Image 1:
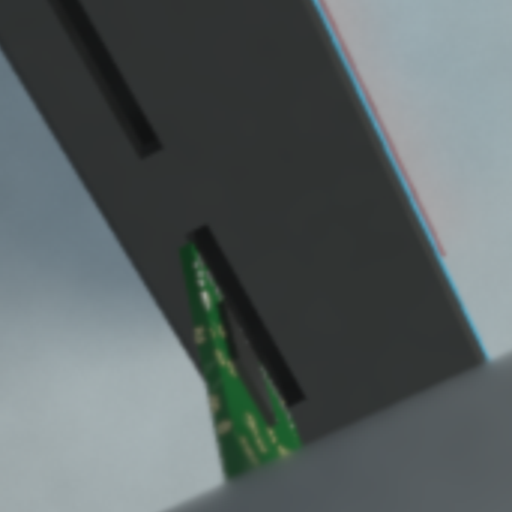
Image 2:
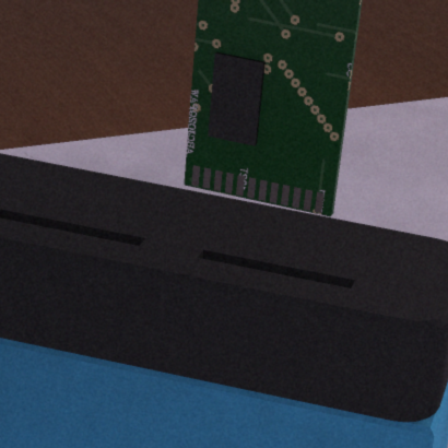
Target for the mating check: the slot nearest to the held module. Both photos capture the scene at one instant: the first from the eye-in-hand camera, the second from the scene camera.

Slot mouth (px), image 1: (248, 320)
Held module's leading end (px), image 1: (237, 337)
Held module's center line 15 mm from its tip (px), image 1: (254, 397)
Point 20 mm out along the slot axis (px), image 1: (254, 396)
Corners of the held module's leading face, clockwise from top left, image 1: (178, 247), (190, 240), (293, 419), (281, 425)
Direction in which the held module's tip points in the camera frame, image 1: [-0.16, -0.38, 0.91]
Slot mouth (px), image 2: (276, 268)
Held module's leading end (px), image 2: (258, 199)
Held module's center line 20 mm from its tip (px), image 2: (270, 86)
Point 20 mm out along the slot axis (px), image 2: (283, 164)
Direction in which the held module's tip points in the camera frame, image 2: [-0.15, 0.89, 0.43]
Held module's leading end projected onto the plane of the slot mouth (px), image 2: (254, 263)
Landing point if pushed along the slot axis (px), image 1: (235, 293)

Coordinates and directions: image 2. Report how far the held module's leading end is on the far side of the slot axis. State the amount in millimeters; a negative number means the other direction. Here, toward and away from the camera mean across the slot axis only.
1

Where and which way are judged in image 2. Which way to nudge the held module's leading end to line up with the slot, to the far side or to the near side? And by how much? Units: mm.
1 mm to the near side

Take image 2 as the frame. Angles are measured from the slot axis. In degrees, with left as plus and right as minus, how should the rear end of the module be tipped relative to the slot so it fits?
+2.4°

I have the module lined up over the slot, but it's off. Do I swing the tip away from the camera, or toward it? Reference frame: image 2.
Away from the camera.
